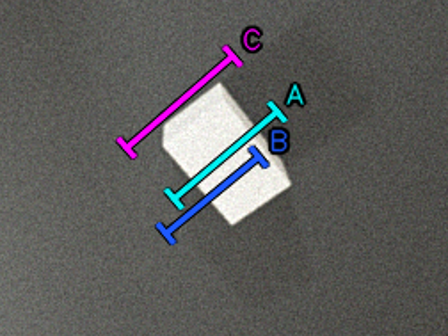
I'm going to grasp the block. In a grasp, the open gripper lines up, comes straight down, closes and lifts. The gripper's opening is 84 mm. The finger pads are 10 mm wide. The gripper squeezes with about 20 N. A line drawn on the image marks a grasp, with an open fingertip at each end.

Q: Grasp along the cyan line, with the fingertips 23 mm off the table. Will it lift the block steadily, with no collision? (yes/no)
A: yes
